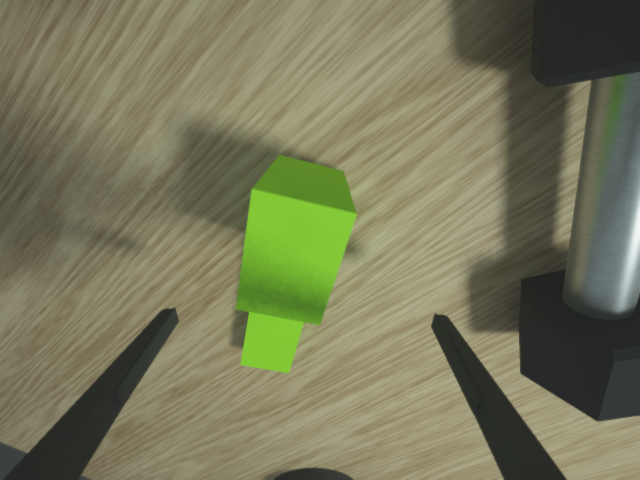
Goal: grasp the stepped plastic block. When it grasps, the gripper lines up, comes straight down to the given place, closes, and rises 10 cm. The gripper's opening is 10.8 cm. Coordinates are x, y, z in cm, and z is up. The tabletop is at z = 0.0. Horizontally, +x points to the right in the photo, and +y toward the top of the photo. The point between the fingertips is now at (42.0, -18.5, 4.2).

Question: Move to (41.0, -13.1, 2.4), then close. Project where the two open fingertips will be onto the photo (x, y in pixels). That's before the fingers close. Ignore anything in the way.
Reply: (143, 177) and (417, 184)

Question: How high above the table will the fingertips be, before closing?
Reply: 2.4 cm

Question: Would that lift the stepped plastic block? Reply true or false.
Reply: true

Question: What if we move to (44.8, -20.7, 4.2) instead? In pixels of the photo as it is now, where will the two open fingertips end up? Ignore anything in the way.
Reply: (251, 352) and (485, 357)

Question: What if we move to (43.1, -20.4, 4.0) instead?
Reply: (213, 343) and (446, 348)

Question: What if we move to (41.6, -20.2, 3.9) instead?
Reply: (181, 337) and (414, 343)
